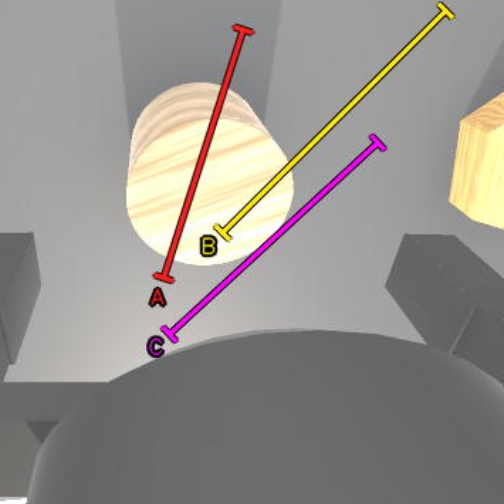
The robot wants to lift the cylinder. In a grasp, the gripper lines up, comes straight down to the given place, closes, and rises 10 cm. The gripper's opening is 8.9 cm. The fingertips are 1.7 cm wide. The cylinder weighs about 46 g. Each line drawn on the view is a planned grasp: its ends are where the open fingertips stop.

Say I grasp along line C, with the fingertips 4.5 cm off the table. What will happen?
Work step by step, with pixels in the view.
Open fingertips: (169, 334) and (377, 142)
Way in: clear.
Between the pads: nothing. They close 0.5 cm short of it.
Answer: The fingers miss it, and close on air.
